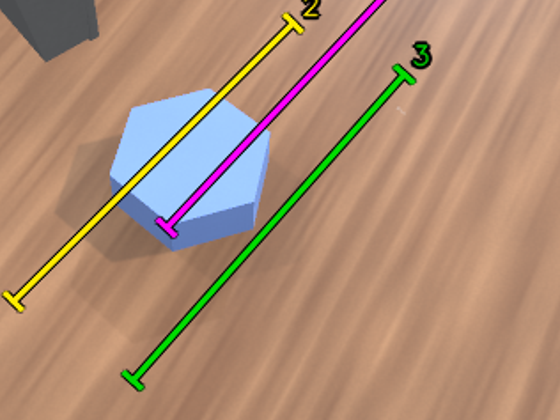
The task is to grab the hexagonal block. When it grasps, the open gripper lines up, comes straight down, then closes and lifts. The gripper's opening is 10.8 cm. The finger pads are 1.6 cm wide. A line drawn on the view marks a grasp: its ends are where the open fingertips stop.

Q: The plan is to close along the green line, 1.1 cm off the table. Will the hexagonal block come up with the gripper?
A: No.
